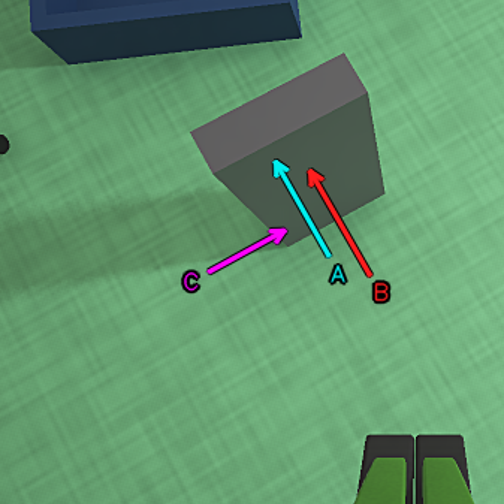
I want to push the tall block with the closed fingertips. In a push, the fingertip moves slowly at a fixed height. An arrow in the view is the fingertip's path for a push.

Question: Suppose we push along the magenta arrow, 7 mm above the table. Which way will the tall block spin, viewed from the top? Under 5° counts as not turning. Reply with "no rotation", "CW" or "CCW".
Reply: no rotation
